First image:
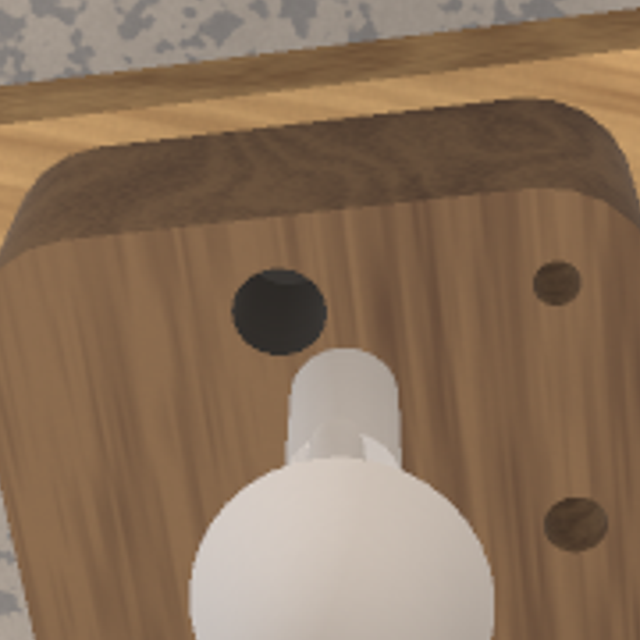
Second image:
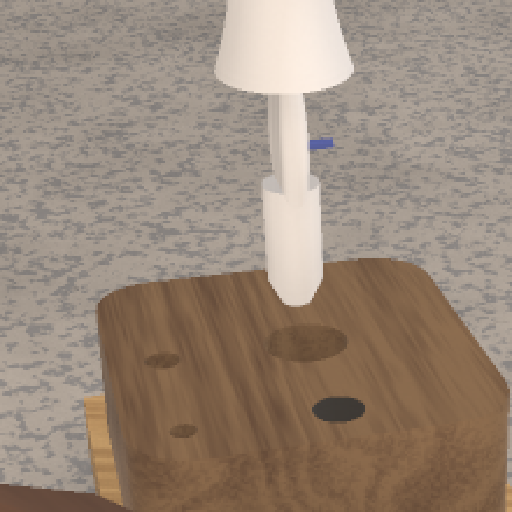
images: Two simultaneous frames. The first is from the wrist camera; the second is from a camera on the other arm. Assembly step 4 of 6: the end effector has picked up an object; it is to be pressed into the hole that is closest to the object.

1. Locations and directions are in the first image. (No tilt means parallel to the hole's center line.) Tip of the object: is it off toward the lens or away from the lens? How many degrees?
Away from the lens, 3°
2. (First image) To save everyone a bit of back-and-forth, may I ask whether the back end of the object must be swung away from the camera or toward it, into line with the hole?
Away
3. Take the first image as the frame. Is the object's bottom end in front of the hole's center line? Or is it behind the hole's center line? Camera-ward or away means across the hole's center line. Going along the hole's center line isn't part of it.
in front
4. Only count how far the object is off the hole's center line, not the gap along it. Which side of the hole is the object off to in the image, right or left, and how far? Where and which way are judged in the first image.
Right, 6 mm
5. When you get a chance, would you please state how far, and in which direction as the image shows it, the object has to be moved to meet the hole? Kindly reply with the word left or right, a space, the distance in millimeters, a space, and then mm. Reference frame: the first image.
left 6 mm
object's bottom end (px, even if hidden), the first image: x=344, y=377
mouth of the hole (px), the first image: x=279, y=312
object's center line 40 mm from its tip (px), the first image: x=341, y=616
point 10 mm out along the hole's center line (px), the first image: x=273, y=357
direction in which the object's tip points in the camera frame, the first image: [0.06, -0.42, 0.90]
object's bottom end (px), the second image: x=296, y=298
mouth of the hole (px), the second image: x=338, y=409
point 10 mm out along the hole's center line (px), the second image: x=337, y=357
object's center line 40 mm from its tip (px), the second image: x=283, y=60
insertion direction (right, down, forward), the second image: [-0.02, 0.90, 0.43]
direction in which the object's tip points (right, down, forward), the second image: [-0.01, 0.88, 0.48]
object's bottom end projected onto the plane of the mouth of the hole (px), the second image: x=301, y=425
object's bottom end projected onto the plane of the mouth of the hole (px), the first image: x=350, y=268
